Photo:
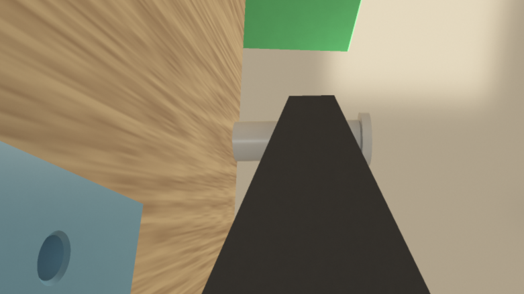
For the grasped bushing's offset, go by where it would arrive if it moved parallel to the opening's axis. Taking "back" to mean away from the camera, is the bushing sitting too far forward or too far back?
too far back
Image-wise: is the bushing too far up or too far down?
Too far up
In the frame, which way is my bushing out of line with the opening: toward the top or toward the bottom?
top
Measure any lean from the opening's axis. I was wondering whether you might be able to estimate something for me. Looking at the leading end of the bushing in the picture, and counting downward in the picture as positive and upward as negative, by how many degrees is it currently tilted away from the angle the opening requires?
+3°
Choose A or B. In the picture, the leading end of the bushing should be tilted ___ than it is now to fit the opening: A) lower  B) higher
B
